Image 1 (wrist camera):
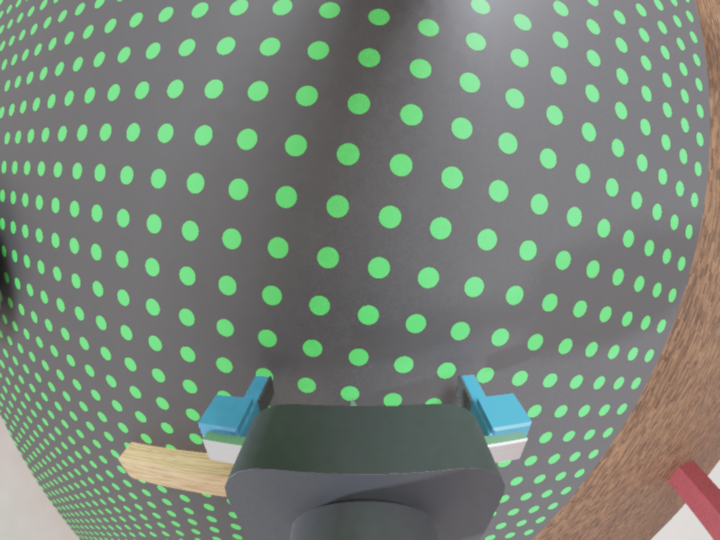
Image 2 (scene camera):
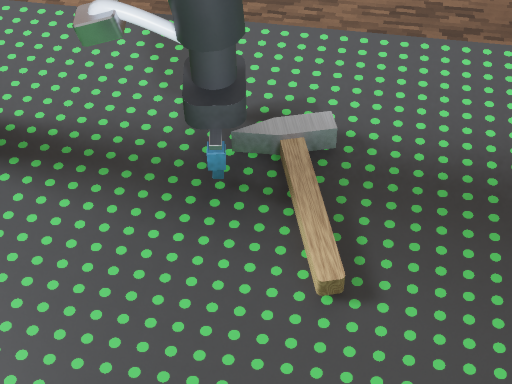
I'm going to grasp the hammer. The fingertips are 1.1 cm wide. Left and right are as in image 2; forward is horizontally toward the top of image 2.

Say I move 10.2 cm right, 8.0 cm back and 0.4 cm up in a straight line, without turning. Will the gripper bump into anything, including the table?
Yes
